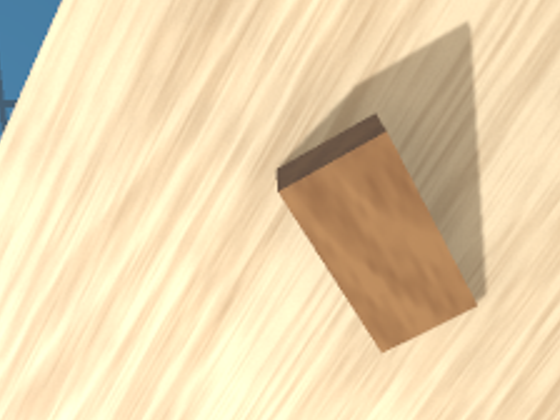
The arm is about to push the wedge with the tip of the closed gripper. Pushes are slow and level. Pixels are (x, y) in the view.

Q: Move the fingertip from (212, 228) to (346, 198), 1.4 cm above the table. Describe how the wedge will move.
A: It slides, and turns clockwise by about 30° (seen from above).
